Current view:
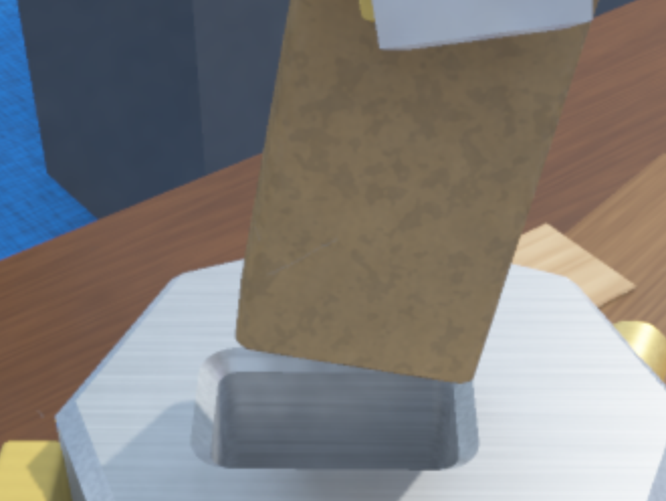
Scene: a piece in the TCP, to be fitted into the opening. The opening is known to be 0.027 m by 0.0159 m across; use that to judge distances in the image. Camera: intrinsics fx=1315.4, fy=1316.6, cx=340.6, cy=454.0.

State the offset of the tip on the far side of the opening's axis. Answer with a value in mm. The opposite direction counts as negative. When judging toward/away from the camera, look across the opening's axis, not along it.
3.3
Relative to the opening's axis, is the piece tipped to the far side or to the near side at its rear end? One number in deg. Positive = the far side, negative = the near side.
5
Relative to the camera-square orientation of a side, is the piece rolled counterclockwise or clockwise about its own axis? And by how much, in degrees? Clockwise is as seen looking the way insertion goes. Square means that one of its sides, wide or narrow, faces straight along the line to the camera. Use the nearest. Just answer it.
counterclockwise, 9 deg
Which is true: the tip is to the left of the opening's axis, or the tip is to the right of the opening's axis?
right
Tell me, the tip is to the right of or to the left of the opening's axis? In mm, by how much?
right, 2.0 mm
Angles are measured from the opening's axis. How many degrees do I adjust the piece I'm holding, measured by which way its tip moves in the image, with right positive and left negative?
11°
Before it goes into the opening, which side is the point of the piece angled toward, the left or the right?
It's angled toward the left.
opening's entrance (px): [335, 405]
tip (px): [354, 330]
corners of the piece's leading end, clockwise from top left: [245, 279], [459, 314], [468, 385], [239, 348]
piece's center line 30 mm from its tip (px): [419, 70]
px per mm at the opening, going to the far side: 6.1
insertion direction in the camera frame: [-0.01, 0.72, 0.70]
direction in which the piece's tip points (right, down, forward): [-0.20, 0.75, 0.63]
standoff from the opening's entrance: 8.0 mm
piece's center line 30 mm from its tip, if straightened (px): [359, 75]
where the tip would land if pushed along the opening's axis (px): [353, 386]
